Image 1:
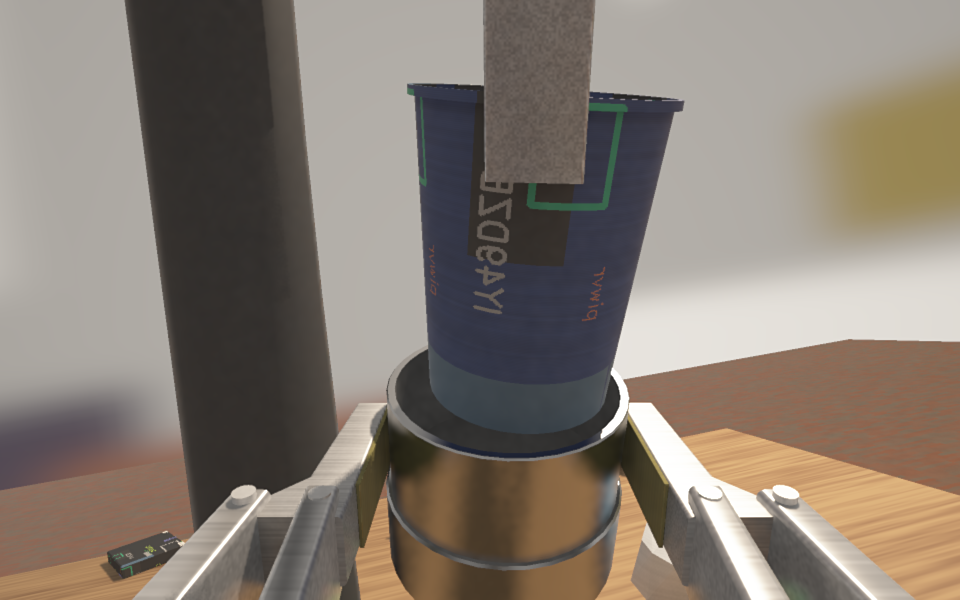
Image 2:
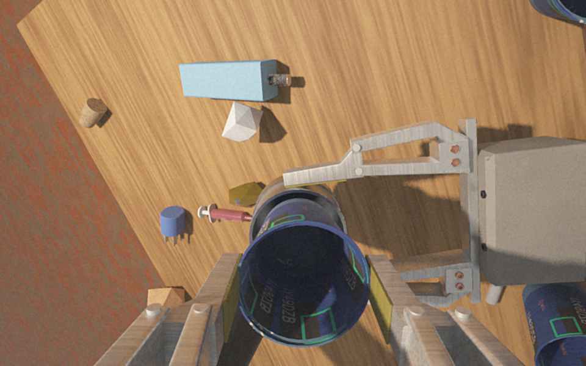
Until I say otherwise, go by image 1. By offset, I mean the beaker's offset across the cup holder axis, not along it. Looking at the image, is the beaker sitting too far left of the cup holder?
No
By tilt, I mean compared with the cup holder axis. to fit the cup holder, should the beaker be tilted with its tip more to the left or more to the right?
right
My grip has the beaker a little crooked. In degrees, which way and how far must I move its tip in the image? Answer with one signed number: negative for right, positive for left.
-2°
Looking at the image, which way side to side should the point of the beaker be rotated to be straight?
Right
